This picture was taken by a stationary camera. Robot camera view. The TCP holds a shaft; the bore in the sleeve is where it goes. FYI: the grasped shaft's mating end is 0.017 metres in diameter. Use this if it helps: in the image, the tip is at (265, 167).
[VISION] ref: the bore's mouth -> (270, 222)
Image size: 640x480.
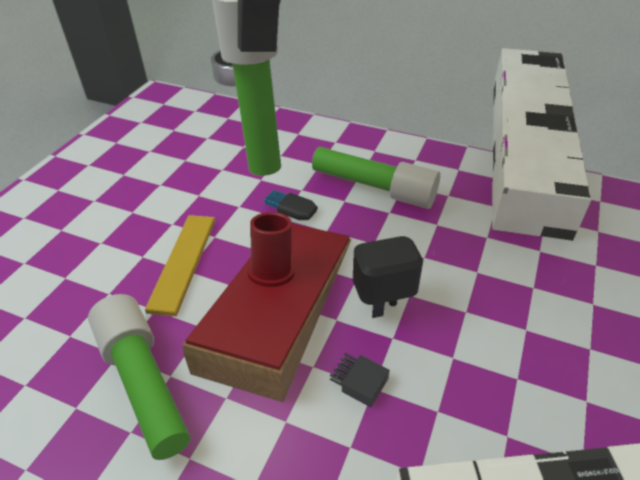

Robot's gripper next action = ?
Swing the shaft's tail end 6 degrees right and 5 degrees away from the camera, pivoting on its tip. Shift the shaft 3 mm right and 15 mm toward the camera. Then slide it straight in.
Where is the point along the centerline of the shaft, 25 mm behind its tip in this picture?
(259, 123)
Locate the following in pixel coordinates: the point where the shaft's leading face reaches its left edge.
(248, 168)
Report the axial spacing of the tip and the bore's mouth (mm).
24
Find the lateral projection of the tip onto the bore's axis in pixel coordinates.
(270, 180)
